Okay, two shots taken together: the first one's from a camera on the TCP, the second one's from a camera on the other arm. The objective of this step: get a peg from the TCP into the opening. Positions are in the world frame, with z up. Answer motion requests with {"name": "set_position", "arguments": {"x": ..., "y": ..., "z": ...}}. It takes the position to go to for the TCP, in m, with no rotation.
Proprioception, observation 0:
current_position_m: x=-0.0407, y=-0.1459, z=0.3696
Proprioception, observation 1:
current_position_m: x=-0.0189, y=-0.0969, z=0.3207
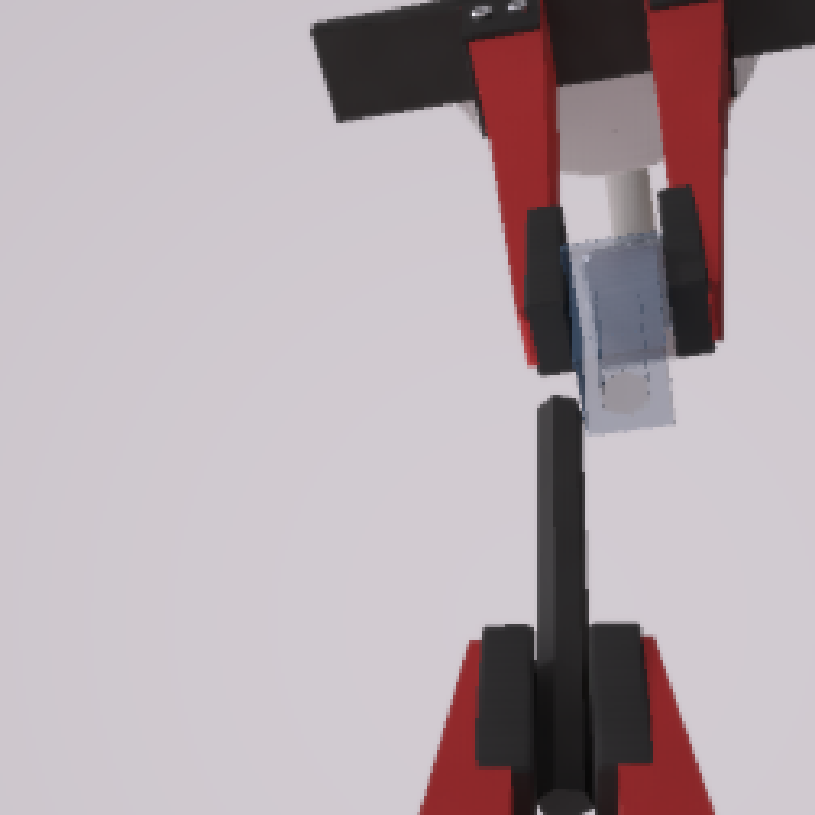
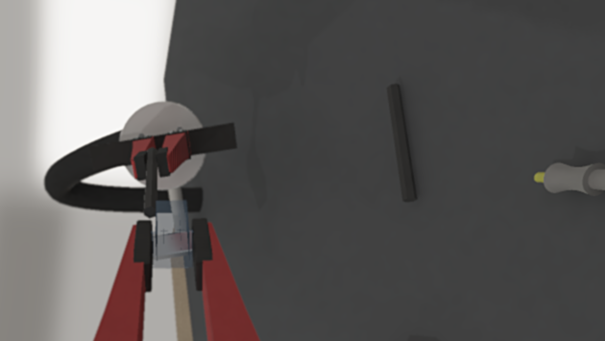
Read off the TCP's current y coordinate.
-0.0969 m
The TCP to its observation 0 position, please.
{"name": "set_position", "arguments": {"x": -0.0407, "y": -0.1459, "z": 0.3696}}
